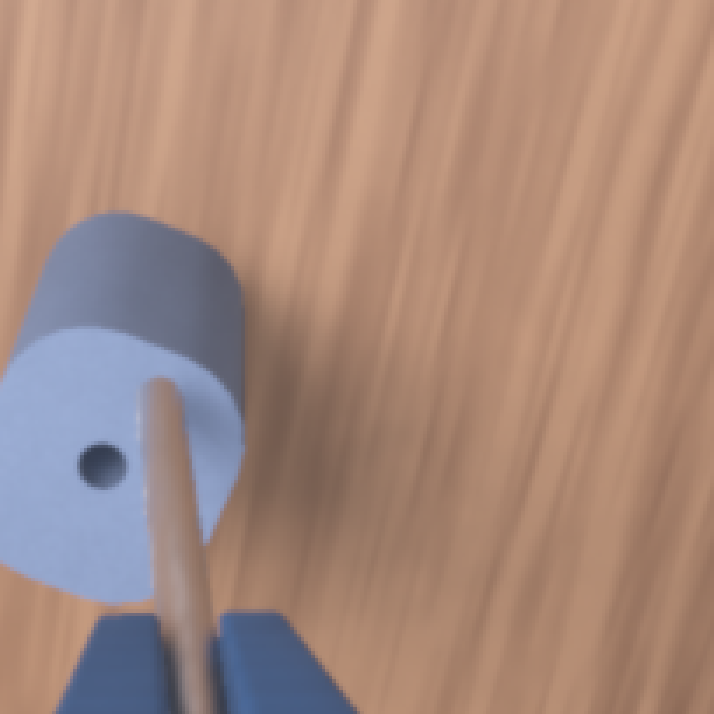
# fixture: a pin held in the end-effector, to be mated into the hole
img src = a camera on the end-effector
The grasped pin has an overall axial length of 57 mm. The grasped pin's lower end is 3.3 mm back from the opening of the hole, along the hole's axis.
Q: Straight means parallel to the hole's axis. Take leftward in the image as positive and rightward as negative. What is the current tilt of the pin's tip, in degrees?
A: 7°

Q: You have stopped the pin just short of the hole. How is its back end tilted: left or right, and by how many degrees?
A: Right, 7°

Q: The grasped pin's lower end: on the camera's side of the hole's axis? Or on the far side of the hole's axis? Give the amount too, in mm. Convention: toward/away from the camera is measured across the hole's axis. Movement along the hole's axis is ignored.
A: Camera's side, 8.6 mm

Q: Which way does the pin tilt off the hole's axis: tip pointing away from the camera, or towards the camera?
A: Towards

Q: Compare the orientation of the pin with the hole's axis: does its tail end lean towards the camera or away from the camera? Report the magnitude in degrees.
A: Away, 6°
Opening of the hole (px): (102, 466)
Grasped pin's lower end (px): (158, 396)
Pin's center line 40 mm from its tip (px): (190, 663)
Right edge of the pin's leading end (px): (182, 399)
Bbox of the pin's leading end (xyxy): [135, 374, 182, 417]
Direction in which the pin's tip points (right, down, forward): [-0.04, -0.56, 0.83]
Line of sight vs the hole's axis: 22°
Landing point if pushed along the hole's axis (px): (160, 383)
